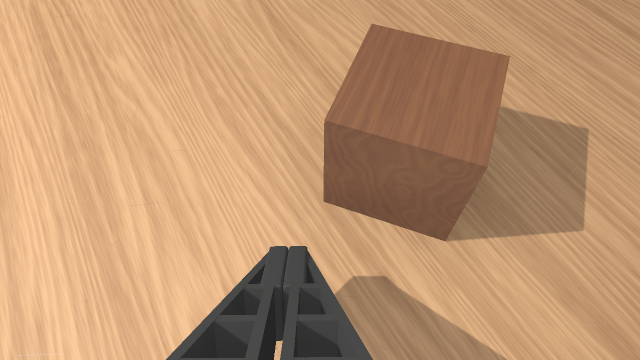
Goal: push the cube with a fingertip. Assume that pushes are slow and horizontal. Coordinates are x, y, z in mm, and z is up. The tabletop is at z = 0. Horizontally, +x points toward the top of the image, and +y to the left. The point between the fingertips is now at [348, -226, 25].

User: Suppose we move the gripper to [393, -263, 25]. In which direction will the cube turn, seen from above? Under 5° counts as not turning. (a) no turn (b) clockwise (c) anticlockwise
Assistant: a
